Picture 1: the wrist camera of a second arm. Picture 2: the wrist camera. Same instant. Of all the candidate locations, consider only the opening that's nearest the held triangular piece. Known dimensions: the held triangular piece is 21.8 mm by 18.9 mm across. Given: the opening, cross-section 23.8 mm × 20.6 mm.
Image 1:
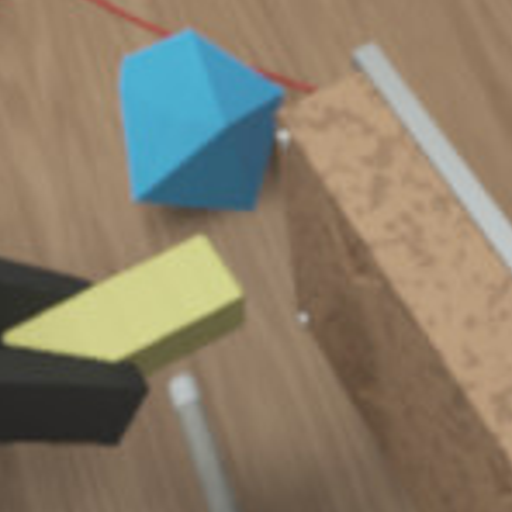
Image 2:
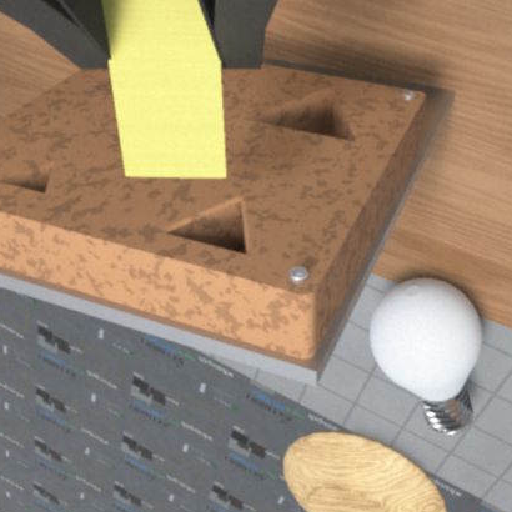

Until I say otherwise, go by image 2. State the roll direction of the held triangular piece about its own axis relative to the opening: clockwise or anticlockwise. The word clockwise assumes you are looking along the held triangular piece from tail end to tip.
anticlockwise
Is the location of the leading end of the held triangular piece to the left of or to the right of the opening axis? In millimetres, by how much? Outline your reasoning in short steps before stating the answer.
Tip at (180, 164), opening at (217, 225)
Gap along the axis ≈ 28.0 mm
Pushed straight in, it lands at (191, 258)
Its miss has a component of 28.9 px to the left
Scale that way ≈ 3.95 px/mm
Offset = 28.9 / 3.95 = 7.3 mm
Answer: 7.3 mm left
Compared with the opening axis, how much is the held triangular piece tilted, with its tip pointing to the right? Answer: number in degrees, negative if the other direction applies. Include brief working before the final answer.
Tip at (180, 164)
30 mm back along its center line: (168, 39)
If it were straight, that would be at (165, 39)
The difference has a component of 3.1 px to the right
At about 5.04 px/mm, that's 3.1 / 5.04 = 0.6 mm
Its tail end leans asin(0.6 / 30) = 1° that way, so its tip points to the left
Answer: -1
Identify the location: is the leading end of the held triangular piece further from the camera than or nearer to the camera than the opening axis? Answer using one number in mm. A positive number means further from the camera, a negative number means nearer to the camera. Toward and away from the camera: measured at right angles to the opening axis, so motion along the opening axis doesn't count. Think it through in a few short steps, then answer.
Image 2: tip at (180, 164), opening at (217, 225)
Image 1: tip at (232, 283), opening at (350, 253)
Let g be the gap along the axis, d the offset away from image 2's camera, and s the offset to the right in image 2
s ≈ -7.3 mm
In image 2 it looks 14.7 mm out along the axis: 0.8 g + 0.61 d + 0.01 s = 14.7
In image 1 it looks -6.1 mm across the axis (down is positive): 0.83 d - 0.56 s = -6.1
Solving: g = 27.8 mm, d = -12.3 mm
Answer: -12.3
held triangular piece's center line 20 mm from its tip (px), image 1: (143, 328)
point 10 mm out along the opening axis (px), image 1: (311, 274)
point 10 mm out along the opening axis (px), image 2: (214, 194)
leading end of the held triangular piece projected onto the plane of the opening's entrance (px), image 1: (348, 221)
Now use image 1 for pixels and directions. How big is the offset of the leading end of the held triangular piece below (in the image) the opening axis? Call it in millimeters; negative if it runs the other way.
-6.3
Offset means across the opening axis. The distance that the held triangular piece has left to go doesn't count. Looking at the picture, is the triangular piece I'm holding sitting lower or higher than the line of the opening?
higher
